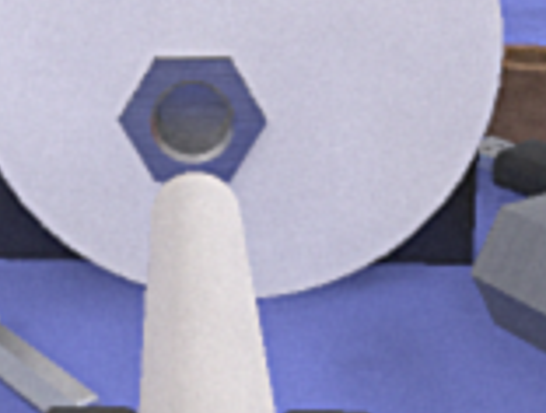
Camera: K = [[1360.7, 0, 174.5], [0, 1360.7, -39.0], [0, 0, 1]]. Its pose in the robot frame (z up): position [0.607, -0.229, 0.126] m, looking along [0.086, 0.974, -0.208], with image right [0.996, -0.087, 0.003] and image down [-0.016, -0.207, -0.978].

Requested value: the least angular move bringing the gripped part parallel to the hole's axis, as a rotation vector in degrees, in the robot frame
[7, -1, -1]
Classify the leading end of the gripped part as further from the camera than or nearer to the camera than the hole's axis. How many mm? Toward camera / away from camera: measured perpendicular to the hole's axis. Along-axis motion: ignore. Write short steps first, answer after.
Tip at (195, 216), hole at (192, 121)
Gap along the axis ≈ 56.0 mm
Pushed straight in, it lands at (197, 105)
Its miss has a component of 16.2 px nearer to the camera
Scale that way ≈ 4.84 px/mm
Offset = 16.2 / 4.84 = 3.3 mm
So: Nearer, 3.3 mm
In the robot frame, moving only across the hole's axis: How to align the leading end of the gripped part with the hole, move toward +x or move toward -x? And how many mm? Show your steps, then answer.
Move to the right ≈ -0.9 mm, along [0.99, -0.11, -0.02]
Move further from the camera ≈ 3.3 mm, along [-0.02, 0.00, -1.00]
x: -0.9 × 0.99 + 3.3 × -0.02 = -1.0 mm
So: -x, 1.0 mm
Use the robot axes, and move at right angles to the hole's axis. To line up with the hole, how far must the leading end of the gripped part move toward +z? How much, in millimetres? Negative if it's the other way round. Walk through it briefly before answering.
Move to the right ≈ -0.9 mm, along [0.99, -0.11, -0.02]
Move further from the camera ≈ 3.3 mm, along [-0.02, 0.00, -1.00]
z: -0.9 × -0.02 + 3.3 × -1.0 = -3.3 mm
So: -3.3
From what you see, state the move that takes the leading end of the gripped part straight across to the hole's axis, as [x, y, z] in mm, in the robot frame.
[-1.0, 0.1, -3.3]
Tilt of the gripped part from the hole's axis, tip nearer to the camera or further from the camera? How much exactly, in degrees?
Further, 7°
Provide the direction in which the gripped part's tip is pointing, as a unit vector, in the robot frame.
[0.09, 0.99, -0.12]
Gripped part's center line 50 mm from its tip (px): (201, 333)
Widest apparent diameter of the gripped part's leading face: 89 px
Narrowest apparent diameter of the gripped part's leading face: 87 px
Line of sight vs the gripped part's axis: 16°
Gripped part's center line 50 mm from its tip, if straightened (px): (191, 378)
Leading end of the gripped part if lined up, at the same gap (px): (188, 236)
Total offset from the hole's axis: 3.5 mm
